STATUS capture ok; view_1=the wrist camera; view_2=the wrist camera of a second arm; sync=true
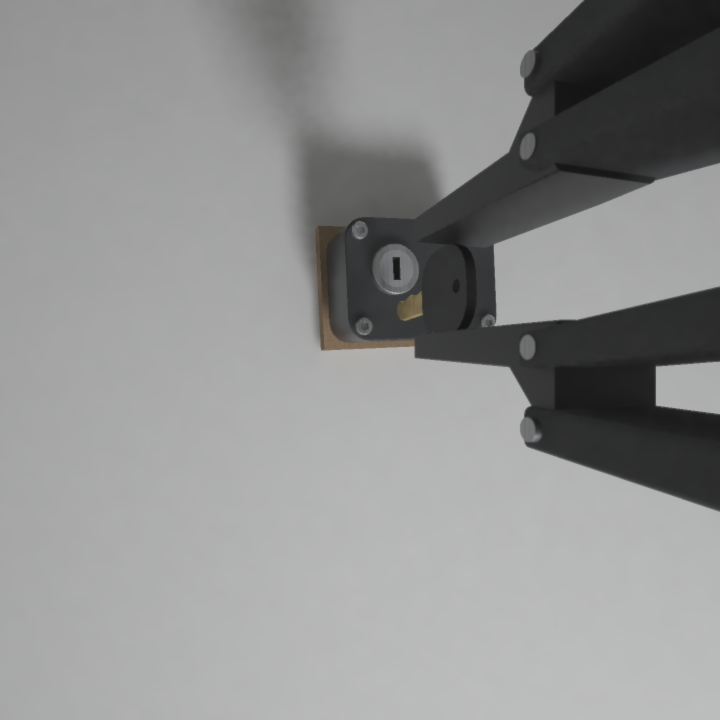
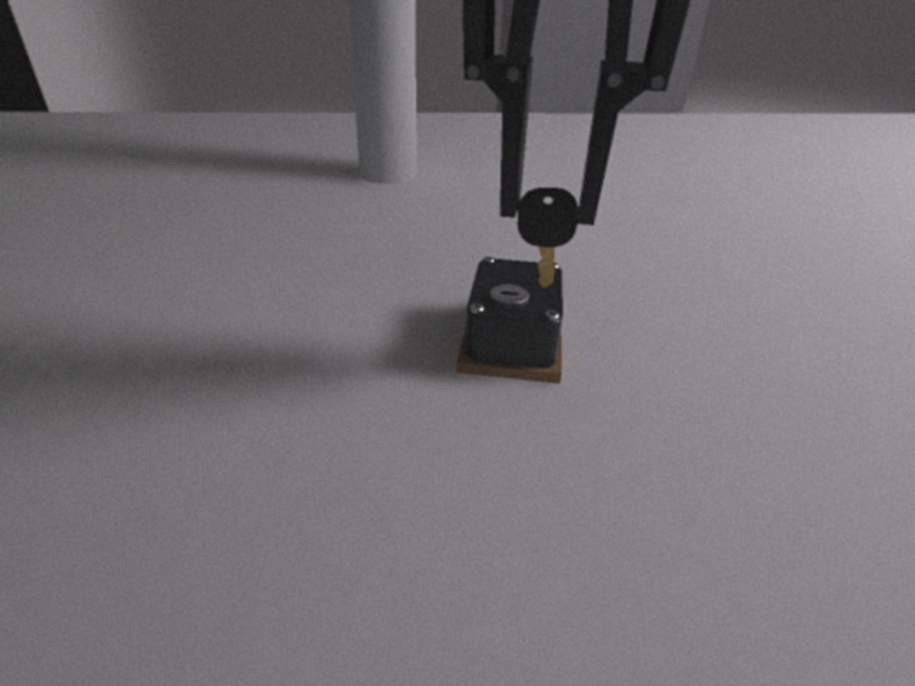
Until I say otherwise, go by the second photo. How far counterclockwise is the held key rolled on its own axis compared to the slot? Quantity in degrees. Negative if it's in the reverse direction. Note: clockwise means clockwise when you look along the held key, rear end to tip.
-3

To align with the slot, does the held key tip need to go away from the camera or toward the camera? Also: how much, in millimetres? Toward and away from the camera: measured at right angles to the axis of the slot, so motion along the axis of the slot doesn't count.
2.5 mm away

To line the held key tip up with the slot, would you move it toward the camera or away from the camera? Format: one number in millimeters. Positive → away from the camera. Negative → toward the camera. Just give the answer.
+2.5

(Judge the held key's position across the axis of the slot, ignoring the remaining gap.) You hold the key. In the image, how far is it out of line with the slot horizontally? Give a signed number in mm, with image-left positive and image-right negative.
-16.4 mm

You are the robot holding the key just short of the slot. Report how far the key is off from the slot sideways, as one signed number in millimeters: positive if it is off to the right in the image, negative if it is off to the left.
+16.4 mm

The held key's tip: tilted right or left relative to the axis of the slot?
right

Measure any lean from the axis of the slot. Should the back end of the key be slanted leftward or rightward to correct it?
It should be slanted rightward.

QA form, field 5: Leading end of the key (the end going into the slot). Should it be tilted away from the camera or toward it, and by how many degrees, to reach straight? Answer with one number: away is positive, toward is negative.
2°

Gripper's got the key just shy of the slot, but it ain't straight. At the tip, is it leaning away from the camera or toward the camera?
Toward

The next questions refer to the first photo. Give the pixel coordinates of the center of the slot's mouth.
(396, 268)

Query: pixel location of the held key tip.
(399, 310)

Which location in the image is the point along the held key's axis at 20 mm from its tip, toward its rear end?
(425, 300)

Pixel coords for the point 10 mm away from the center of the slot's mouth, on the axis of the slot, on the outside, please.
(407, 263)

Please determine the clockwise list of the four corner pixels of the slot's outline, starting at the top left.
(392, 256), (399, 256), (400, 280), (393, 280)

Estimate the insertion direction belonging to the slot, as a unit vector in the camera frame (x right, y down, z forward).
[-0.32, 0.00, 0.95]

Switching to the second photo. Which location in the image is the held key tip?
(544, 286)

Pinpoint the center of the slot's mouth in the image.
(509, 293)

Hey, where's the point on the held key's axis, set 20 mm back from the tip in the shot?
(546, 246)

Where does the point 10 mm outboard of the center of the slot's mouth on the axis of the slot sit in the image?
(511, 275)

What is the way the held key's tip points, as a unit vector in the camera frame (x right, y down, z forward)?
[0.04, 0.85, 0.53]

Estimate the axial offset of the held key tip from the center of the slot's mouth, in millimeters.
7.2

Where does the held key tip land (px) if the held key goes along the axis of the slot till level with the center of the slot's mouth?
(542, 299)

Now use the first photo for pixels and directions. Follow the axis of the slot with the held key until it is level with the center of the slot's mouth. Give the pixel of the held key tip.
(392, 312)
